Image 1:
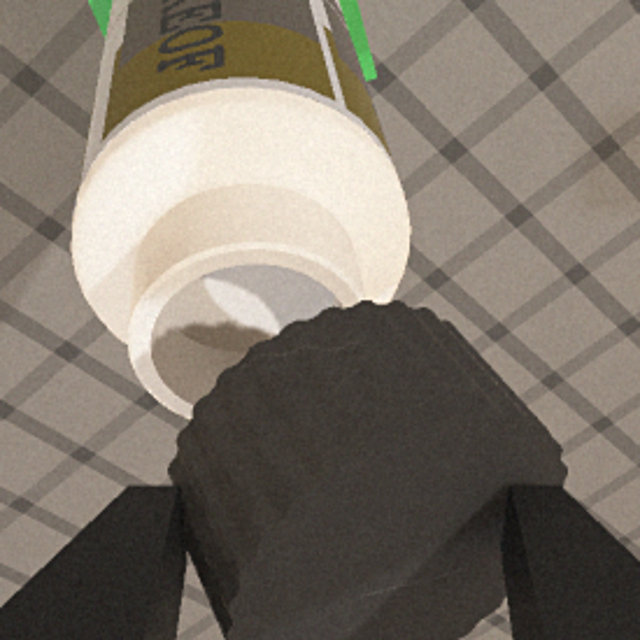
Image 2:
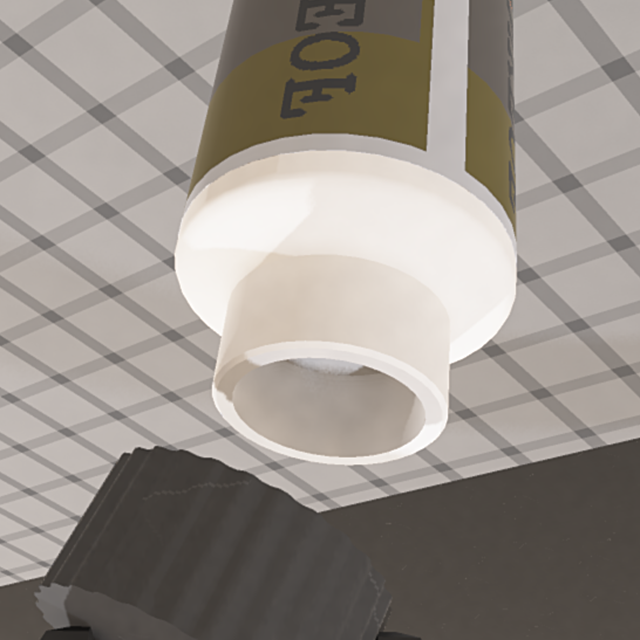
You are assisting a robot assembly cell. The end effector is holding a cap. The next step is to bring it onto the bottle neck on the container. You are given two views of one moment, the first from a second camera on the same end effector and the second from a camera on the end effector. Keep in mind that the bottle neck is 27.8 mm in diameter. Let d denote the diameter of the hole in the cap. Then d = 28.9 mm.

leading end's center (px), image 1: [330, 440]
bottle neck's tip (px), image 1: [252, 345]
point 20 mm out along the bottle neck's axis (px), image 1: [262, 480]
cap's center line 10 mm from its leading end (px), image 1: [376, 512]
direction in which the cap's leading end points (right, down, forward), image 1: [-0.43, -0.50, 0.75]
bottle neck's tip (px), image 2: [327, 410]
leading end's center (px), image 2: [248, 541]
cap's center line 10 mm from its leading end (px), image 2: [205, 624]
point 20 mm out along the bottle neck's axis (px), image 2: [309, 576]
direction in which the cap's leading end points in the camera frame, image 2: [0.45, -0.69, 0.57]
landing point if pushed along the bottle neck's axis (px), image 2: [268, 407]
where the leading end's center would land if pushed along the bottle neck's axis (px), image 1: [313, 332]

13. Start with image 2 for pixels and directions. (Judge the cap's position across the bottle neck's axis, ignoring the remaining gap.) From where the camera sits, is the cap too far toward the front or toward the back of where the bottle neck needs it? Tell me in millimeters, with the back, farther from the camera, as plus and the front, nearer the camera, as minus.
+1.2 mm

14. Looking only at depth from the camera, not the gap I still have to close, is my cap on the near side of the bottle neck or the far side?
It's on the far side.

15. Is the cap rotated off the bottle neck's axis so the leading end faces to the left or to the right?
right

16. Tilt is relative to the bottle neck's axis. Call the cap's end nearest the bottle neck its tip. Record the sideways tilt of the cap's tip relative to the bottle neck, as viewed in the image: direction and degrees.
Right, 18.3°

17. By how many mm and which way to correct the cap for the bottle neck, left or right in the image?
7.0 mm right

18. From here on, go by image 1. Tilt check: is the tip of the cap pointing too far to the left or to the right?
left

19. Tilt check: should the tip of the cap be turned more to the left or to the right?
right

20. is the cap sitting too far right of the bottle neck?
yes

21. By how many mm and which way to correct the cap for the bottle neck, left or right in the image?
7.1 mm left
